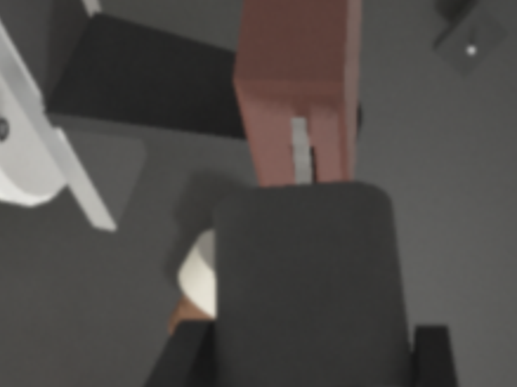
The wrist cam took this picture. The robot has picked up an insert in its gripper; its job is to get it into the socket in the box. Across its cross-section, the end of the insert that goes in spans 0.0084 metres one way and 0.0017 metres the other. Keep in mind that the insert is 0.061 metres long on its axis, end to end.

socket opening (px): (306,169)
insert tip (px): (301,139)
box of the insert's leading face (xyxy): [292, 117, 309, 158]
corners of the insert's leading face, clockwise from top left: (292,118), (304,117), (309,157), (298,158)
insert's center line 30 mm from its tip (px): (316,352)
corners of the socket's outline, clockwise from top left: (293,147), (313,148), (318,189), (299,189)
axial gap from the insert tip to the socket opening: 2.4 mm
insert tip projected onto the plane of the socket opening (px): (302,124)

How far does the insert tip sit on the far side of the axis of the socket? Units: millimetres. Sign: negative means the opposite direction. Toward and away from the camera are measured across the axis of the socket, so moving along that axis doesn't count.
-9.6

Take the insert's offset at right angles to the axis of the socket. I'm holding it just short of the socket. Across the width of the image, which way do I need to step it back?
To the right.

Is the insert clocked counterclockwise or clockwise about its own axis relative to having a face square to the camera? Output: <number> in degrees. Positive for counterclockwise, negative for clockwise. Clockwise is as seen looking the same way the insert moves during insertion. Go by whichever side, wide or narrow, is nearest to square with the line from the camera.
+3

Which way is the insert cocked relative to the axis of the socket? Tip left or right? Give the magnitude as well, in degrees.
left, 7 deg

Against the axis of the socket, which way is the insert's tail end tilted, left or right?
right
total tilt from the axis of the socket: 7 deg
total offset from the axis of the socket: 9.6 mm
